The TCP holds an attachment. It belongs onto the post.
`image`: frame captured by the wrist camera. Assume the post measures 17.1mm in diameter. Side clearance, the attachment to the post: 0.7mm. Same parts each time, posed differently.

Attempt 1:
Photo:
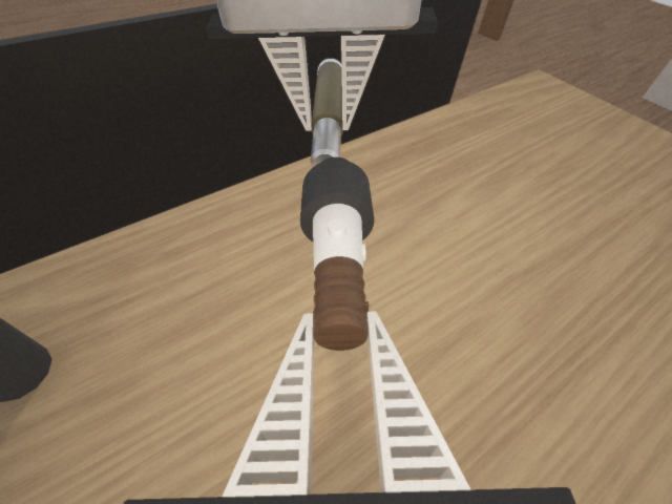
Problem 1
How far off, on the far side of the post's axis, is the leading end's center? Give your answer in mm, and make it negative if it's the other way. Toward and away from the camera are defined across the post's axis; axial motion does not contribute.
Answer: 0
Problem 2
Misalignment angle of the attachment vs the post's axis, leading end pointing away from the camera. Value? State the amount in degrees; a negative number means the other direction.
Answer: 2
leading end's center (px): (335, 174)

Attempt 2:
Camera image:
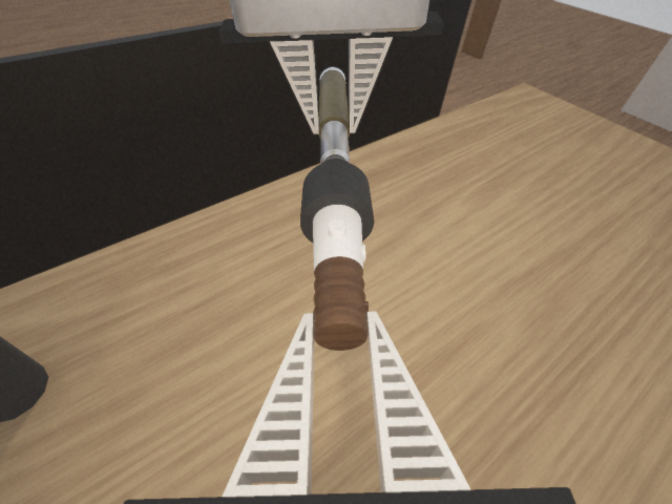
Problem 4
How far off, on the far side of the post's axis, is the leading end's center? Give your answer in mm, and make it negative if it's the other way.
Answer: 0
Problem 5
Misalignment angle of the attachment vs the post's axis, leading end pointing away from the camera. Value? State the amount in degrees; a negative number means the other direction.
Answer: 0
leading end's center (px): (335, 176)

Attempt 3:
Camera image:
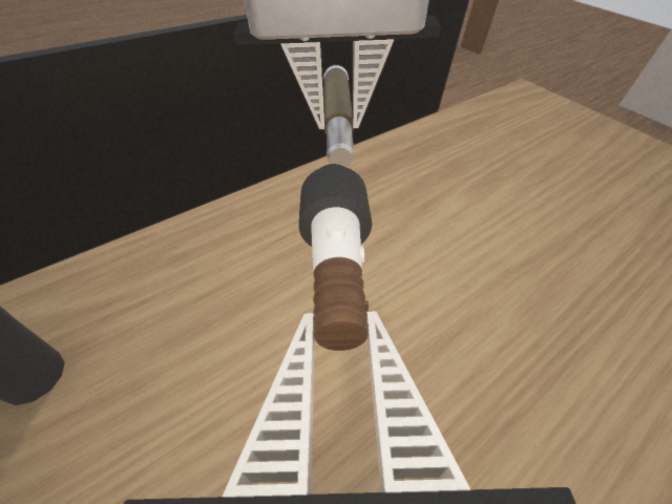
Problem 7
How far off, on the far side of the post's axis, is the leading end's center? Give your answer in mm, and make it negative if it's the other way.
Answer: -2
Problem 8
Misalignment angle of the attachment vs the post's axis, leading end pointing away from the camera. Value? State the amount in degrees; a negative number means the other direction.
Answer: 3
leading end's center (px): (333, 181)

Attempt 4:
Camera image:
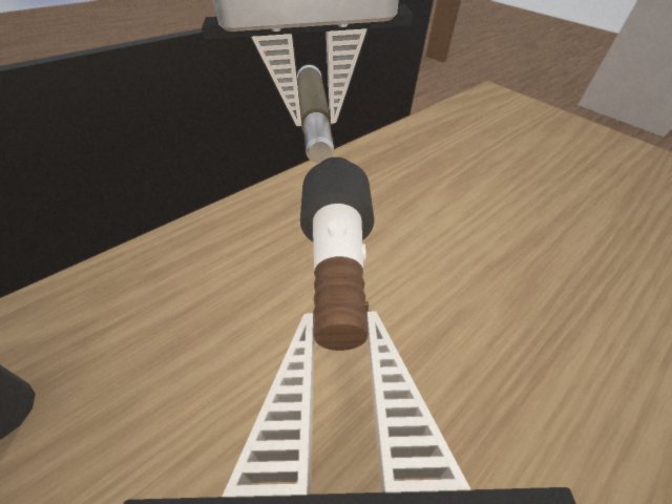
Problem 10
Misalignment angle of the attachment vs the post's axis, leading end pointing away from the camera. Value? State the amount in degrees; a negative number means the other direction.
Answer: -1
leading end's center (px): (335, 174)
